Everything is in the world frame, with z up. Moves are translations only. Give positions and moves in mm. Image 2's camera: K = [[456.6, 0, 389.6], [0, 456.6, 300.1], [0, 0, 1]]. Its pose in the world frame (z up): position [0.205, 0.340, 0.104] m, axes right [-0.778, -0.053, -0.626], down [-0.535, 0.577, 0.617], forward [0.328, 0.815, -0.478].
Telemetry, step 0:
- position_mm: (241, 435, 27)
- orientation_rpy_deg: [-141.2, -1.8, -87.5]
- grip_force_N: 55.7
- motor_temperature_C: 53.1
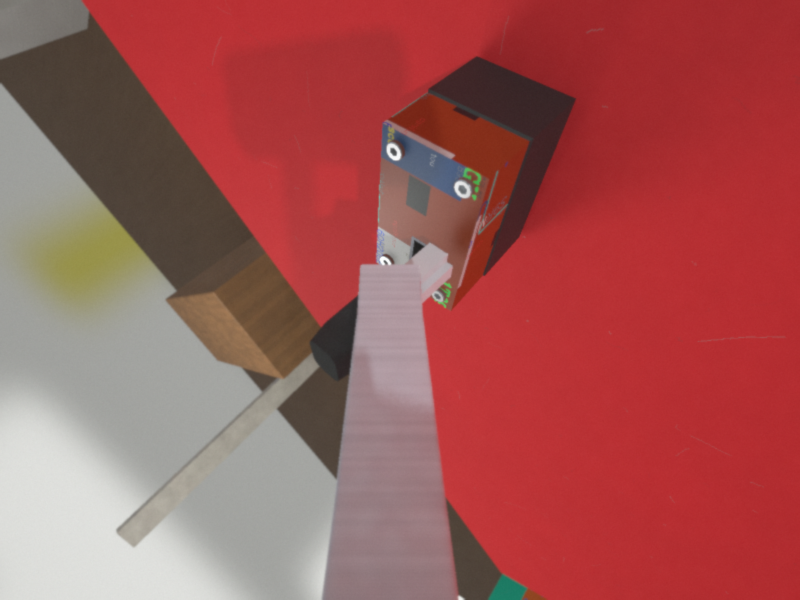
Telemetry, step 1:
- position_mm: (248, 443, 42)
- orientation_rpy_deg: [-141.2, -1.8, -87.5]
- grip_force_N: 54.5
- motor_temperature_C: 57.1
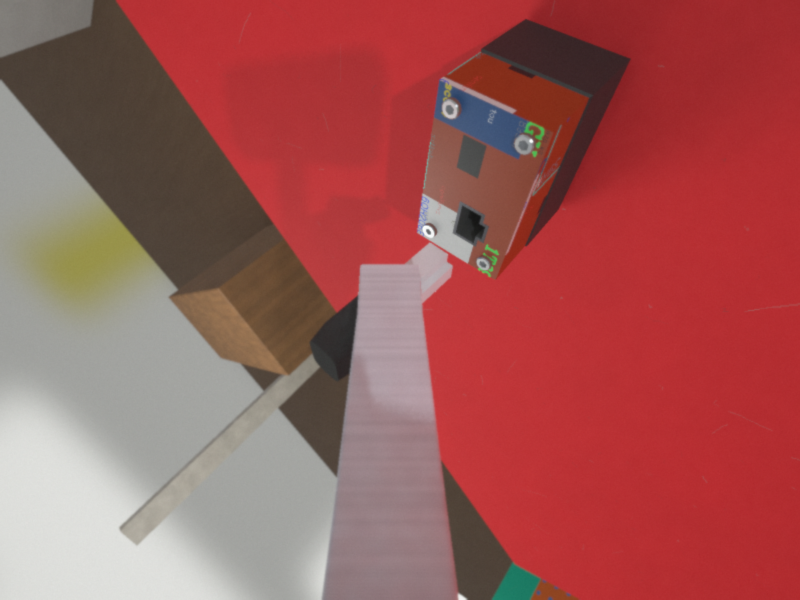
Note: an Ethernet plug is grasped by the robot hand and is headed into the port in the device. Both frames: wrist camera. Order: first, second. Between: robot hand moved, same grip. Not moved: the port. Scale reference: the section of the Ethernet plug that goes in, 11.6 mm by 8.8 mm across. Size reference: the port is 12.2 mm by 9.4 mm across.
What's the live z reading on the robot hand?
42
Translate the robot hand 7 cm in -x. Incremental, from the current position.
(-70, 0, 0)
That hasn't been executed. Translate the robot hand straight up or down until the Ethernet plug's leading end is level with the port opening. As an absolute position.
(248, 443, 21)
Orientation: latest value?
[-141.2, -1.8, -87.5]
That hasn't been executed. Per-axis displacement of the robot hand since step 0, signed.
(7, 8, 15)
